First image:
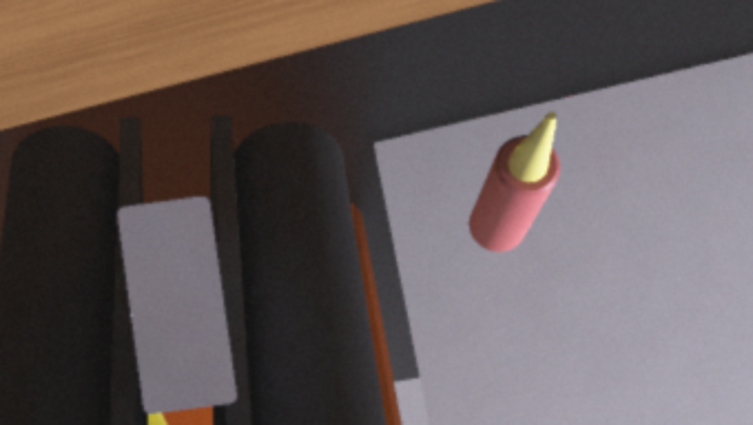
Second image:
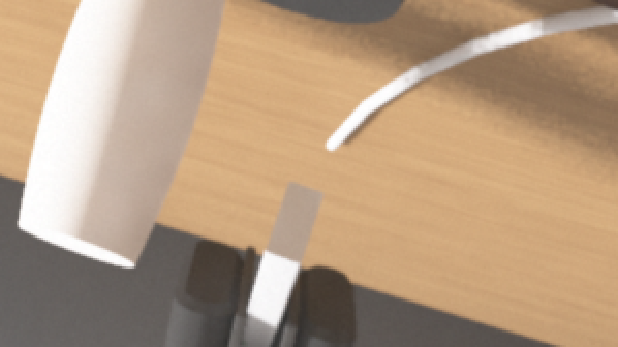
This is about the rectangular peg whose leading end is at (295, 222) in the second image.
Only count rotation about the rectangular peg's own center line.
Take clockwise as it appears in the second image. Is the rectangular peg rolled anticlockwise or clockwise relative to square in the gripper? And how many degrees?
clockwise, 7°
